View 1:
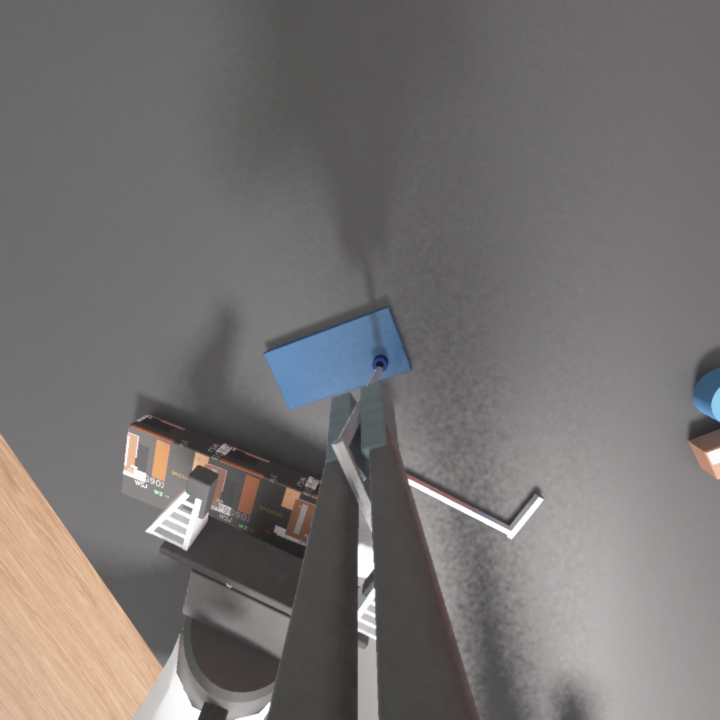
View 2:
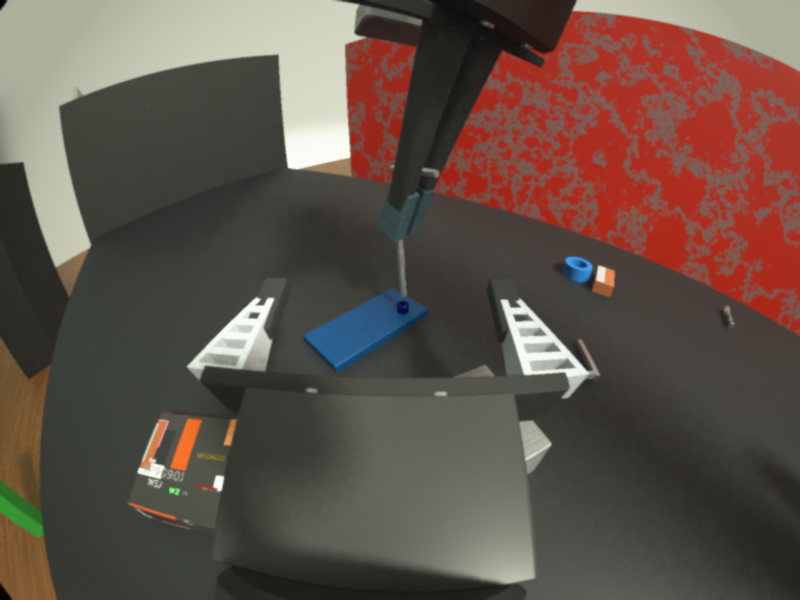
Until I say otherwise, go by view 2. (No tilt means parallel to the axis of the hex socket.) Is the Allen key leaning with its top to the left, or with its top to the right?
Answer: Top to the left
